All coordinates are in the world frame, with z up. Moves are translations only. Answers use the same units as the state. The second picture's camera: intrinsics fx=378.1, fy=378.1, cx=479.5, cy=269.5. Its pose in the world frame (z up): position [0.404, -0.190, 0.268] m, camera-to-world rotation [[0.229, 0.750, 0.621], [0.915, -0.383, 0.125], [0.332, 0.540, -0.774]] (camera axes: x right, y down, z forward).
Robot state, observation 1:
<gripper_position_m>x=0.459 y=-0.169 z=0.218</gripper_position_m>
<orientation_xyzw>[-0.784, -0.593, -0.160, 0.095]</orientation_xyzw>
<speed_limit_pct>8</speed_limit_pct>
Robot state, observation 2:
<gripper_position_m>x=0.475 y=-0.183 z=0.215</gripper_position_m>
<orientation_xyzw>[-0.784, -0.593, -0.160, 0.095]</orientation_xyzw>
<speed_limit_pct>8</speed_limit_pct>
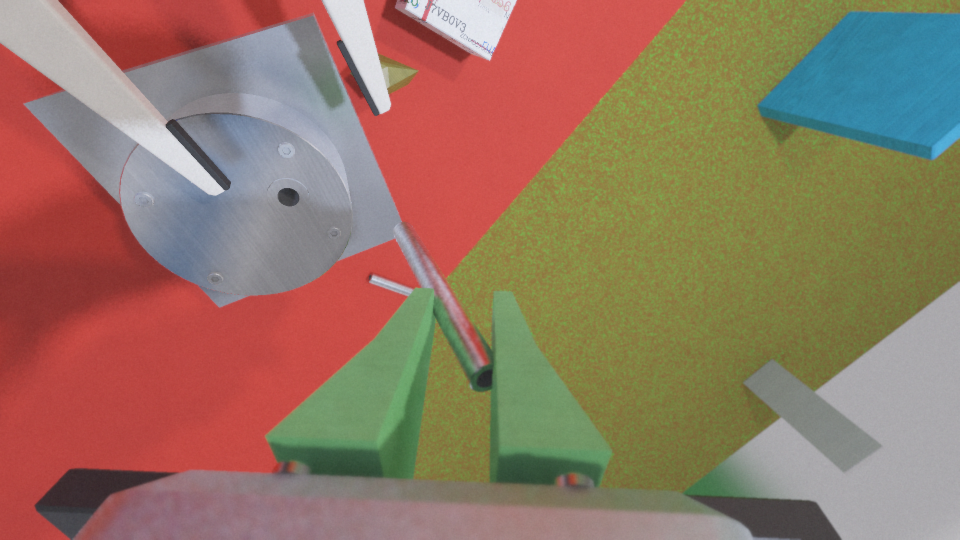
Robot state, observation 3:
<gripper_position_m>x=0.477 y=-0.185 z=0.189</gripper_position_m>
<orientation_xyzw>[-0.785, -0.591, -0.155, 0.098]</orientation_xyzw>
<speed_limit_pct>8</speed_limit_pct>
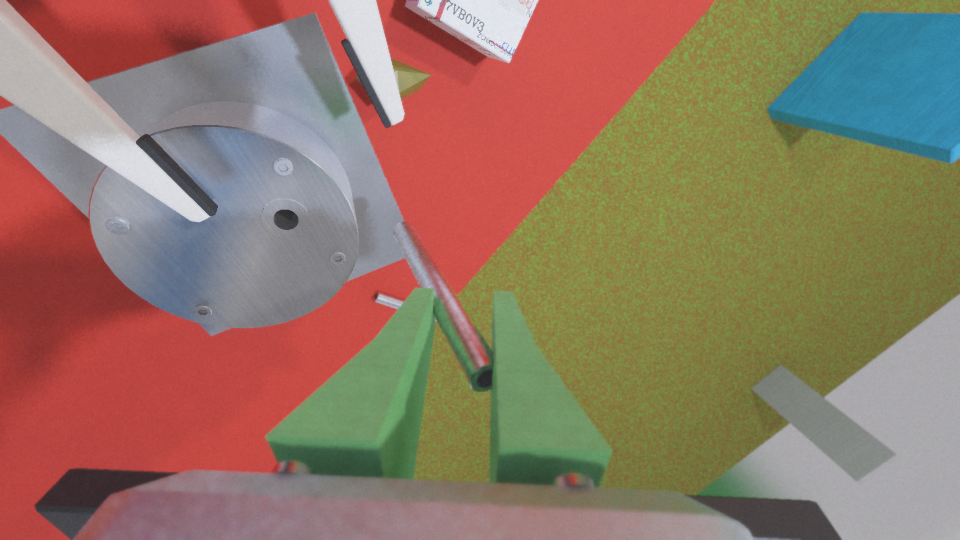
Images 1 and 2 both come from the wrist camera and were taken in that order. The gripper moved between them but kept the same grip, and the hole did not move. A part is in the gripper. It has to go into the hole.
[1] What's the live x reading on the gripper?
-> 0.477 m
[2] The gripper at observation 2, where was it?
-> x=0.475 y=-0.183 z=0.215
